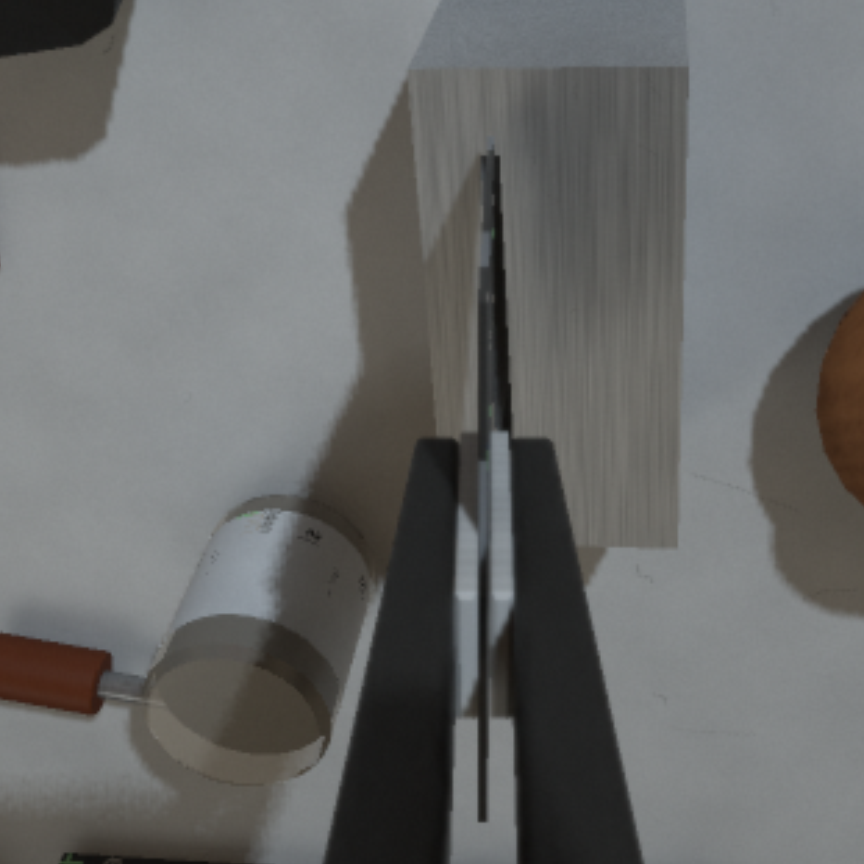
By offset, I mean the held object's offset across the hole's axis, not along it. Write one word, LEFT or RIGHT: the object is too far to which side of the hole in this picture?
LEFT
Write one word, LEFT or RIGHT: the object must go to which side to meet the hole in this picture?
RIGHT
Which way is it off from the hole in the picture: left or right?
Left
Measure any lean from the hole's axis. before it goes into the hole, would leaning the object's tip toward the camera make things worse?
no
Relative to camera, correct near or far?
Far
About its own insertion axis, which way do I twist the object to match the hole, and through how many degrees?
Counterclockwise, through 2 degrees.
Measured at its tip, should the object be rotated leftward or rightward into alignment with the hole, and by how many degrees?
Rightward, 3°
